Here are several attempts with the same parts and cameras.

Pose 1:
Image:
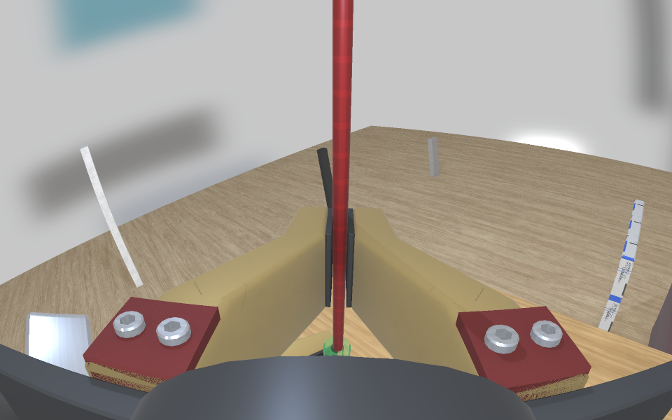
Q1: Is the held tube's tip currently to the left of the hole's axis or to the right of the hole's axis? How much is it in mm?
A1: Right, 0.4 mm

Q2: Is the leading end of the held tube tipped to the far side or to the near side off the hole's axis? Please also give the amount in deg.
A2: 0 degrees

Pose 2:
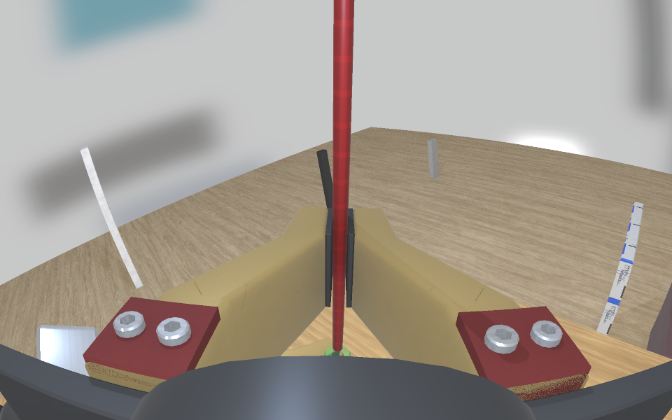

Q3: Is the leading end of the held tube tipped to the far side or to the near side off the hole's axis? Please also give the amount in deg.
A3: 0 degrees

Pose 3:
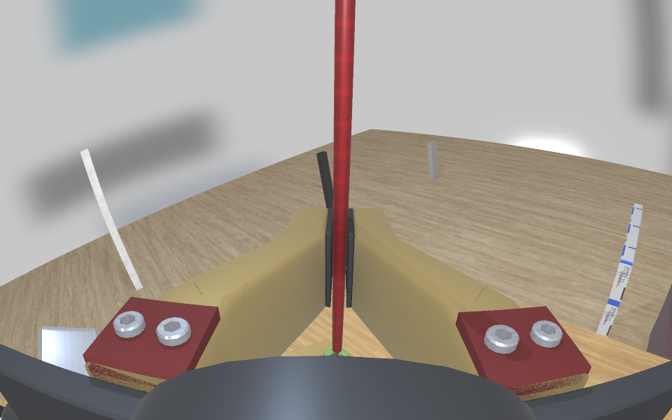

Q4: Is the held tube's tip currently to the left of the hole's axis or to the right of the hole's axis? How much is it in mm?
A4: Right, 0.2 mm

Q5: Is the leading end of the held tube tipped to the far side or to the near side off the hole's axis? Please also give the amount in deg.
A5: 0 degrees

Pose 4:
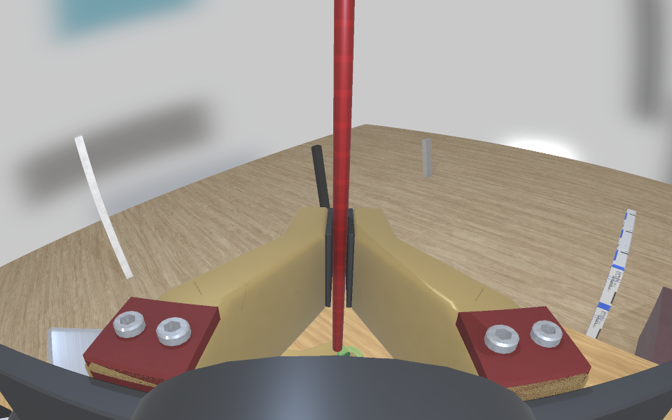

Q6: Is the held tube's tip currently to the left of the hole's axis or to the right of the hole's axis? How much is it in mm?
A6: Left, 6.3 mm

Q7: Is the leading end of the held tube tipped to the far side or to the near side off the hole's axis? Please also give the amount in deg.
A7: 0 degrees

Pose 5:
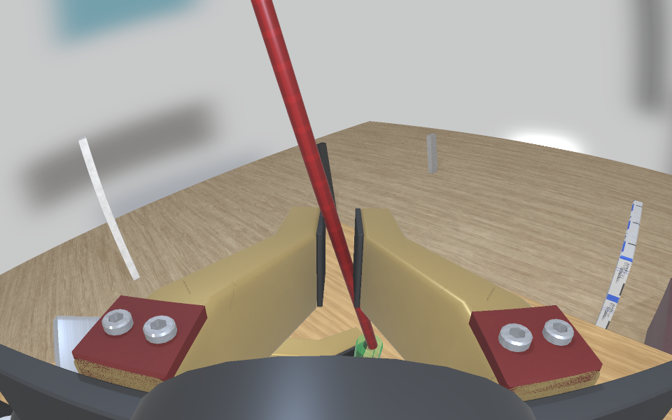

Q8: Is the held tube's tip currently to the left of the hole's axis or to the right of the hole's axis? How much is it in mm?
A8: Right, 1.5 mm

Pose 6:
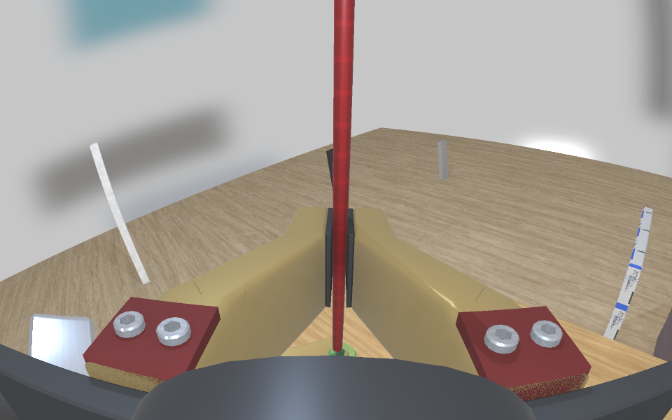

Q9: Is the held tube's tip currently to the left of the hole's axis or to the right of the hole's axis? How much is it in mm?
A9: Left, 2.3 mm

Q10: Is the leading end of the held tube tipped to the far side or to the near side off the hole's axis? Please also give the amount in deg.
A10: 0 degrees

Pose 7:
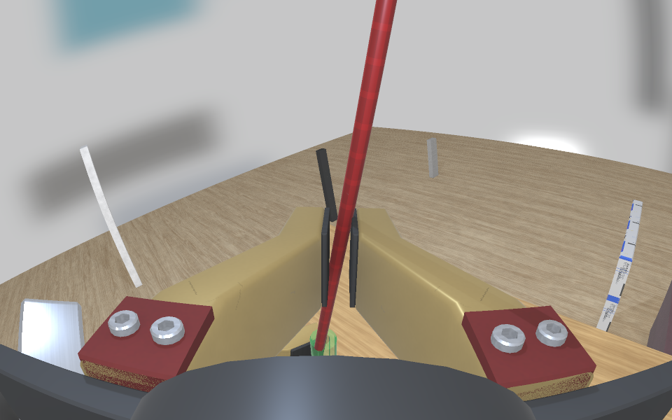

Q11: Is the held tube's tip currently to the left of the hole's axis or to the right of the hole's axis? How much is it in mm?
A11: Left, 2.0 mm

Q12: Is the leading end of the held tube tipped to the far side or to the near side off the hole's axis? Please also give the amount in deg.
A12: Far side, 1 degree

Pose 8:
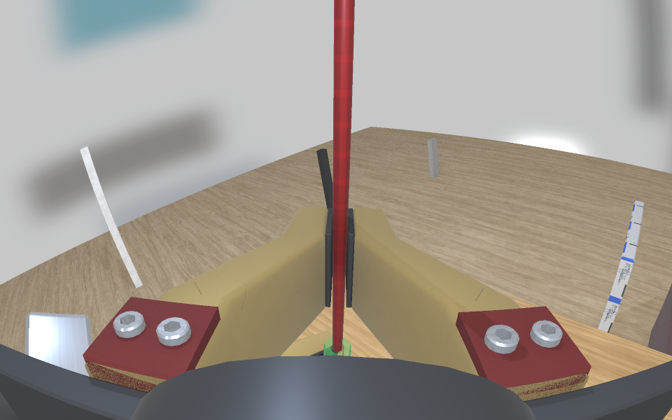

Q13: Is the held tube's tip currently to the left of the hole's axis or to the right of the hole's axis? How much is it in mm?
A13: 0.0 mm

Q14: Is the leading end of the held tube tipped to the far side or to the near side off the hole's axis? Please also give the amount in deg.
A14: 0 degrees
